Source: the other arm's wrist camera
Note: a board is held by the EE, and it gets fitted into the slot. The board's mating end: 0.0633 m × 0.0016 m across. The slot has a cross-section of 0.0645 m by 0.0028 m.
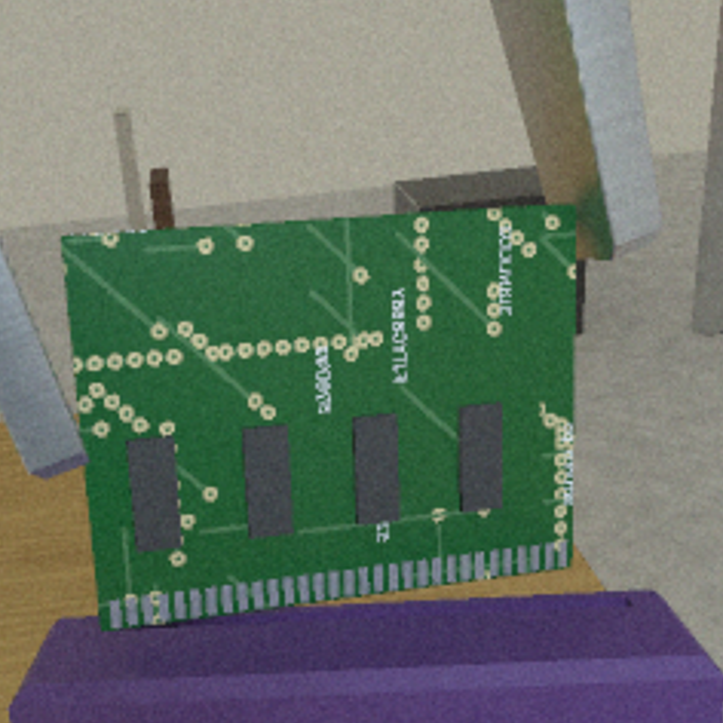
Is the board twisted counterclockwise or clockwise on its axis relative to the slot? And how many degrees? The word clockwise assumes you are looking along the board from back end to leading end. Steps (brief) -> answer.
Across its leading end, its midline runs from (109, 629) to (561, 567)
Matched to the slot, that would run from (112, 606) to (584, 587)
So it's rolled about 15° counterclockwise
=> counterclockwise, 15°
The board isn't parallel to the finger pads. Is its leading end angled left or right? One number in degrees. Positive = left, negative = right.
16
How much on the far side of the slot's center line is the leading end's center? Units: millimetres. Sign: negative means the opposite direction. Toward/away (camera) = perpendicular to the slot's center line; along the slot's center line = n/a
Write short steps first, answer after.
Leading end at (345, 597), slot at (371, 613)
Gap along the axis ≈ 0.9 mm
Pushed straight in, it lands at (345, 603)
Its miss has a component of 10.8 px to the far side
Scale that way ≈ 3.25 px/mm
Offset = 10.8 / 3.25 = 3.3 mm
=> 3.3
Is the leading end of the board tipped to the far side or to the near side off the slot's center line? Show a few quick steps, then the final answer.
If it were straight, the board would be seen about 66° from end-on
It's seen about 69° from end-on
Its back end leans 69 - 66 = 3° to the far side, so its leading end points to the near side
=> near side
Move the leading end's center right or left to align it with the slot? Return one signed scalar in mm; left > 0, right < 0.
-3.3
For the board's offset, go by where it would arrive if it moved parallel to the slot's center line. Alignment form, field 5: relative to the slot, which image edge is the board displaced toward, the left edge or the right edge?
Left edge
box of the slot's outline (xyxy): [118, 596, 633, 630]
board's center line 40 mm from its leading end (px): (332, 285)
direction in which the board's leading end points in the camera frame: [0.06, 0.97, 0.24]
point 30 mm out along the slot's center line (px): (361, 381)
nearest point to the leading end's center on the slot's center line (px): (371, 606)
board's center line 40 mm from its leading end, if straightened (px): (329, 287)
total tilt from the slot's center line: 3°
